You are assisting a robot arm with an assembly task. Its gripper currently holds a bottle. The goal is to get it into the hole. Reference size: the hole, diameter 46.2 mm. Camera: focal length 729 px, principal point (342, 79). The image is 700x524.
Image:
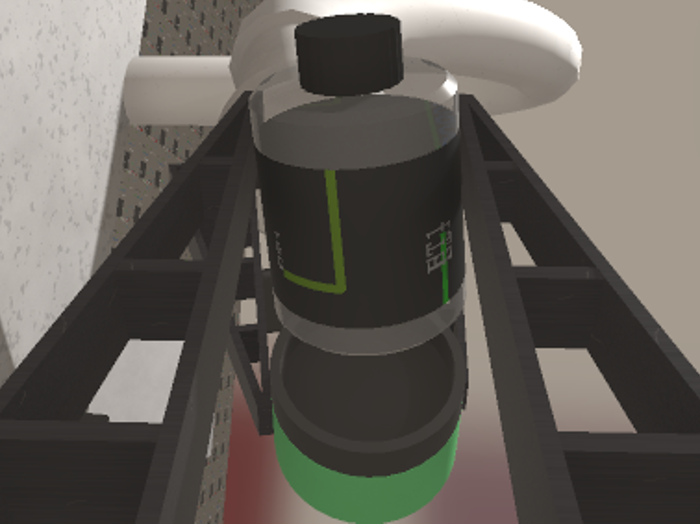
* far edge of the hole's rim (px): (370, 295)
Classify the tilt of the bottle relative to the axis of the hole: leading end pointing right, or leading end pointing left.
right
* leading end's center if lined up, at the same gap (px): (370, 272)
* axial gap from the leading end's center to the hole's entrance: 32.3 mm
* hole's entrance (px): (367, 361)
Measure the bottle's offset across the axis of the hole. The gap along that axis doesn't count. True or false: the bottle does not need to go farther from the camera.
False
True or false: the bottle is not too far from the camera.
True
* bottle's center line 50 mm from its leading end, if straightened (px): (377, 119)
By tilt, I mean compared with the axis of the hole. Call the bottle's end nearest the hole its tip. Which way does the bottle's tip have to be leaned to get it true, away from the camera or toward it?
Away
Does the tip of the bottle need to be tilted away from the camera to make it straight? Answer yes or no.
yes
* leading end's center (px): (370, 299)
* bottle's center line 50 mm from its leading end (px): (353, 96)
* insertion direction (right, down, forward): [-0.01, 0.87, 0.50]
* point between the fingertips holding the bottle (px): (357, 113)
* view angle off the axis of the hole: 39°
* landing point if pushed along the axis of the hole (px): (367, 389)
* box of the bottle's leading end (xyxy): [284, 254, 457, 355]
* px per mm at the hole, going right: 3.8
